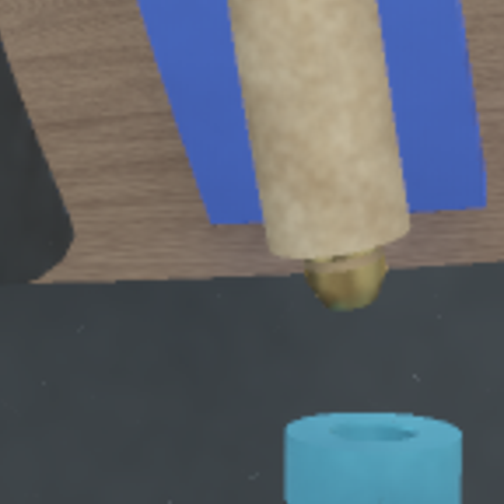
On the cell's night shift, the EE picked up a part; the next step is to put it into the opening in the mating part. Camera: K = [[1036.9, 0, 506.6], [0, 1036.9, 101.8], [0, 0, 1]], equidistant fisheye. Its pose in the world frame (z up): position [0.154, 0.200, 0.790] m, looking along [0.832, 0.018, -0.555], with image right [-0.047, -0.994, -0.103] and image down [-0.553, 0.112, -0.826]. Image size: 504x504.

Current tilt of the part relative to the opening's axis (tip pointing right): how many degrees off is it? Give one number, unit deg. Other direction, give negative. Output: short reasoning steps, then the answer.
Tip at (351, 301)
20 mm back along its center line: (318, 110)
If it were straight, that would be at (357, 107)
The difference has a component of 37.7 px left
At about 9.84 px/mm, that's 37.7 / 9.84 = 3.8 mm
Its back end leans asin(3.8 / 20) = 11° that way, so its tip points right
So: 11

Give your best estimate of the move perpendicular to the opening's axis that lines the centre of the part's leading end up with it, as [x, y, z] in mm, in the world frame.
[3.0, -2.0, -2.8]

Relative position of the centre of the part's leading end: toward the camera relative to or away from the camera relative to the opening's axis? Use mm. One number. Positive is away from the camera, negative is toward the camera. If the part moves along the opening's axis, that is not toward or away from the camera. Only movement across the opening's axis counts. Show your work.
Tip at (351, 301), opening at (374, 431)
Gap along the axis ≈ 14.6 mm
Pushed straight in, it lands at (348, 438)
Its miss has a component of 8.0 px toward the camera
Scale that way ≈ 2.18 px/mm
Offset = 8.0 / 2.18 = 3.7 mm
So: -3.7

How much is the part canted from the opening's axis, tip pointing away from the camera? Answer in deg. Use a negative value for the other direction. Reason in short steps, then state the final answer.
If it were straight, the part would be seen about 84° from end-on
It's seen about 73° from end-on
Its back end leans 84 - 73 = 11° toward the camera, so its tip points away from the camera
So: 11

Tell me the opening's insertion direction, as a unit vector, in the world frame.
[-0.62, 0.14, -0.77]

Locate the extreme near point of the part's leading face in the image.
(351, 309)

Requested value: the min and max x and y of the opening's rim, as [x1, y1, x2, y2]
[333, 422, 414, 440]

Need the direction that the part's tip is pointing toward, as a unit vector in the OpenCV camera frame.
[0.13, 0.98, 0.14]
